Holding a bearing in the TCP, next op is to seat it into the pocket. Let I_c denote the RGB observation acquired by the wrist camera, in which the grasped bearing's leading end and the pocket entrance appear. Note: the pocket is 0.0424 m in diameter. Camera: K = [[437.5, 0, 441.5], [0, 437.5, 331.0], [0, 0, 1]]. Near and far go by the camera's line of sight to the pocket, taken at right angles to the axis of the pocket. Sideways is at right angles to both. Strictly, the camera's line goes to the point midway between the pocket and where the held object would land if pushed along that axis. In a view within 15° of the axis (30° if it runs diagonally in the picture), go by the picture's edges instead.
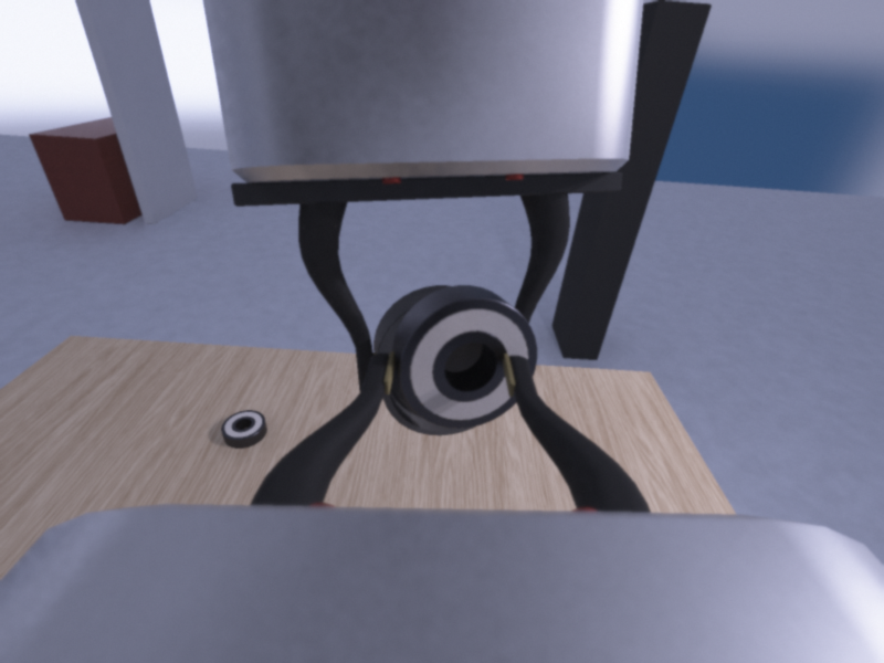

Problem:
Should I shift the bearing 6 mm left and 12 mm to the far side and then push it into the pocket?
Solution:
No. Swing the bearing's back end 3 deg left and 5 deg to the far side, pivoting on its leading end. Then make that move, and push it straight in.

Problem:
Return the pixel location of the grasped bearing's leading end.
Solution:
(458, 349)

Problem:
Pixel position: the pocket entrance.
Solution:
(452, 380)

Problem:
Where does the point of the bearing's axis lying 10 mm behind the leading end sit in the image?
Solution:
(468, 363)

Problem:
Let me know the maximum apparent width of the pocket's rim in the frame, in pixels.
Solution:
128

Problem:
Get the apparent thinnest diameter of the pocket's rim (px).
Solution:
102

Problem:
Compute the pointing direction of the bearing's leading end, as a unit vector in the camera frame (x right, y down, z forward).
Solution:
[-0.25, -0.37, 0.89]

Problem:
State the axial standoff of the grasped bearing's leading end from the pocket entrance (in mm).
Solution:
2

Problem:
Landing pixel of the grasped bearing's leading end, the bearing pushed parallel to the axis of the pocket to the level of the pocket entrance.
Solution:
(456, 345)

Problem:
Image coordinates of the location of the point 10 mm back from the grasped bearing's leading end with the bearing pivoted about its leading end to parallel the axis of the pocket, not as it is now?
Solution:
(467, 366)

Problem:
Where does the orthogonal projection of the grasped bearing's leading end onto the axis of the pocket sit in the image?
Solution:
(454, 384)
